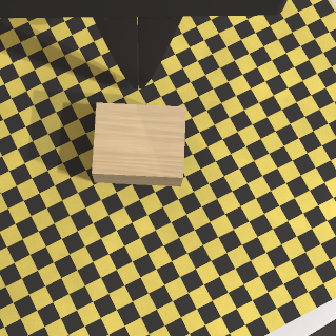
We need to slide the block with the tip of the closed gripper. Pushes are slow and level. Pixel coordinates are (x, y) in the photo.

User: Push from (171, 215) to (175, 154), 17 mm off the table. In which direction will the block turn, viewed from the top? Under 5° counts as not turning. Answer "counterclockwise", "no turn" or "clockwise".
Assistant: counterclockwise
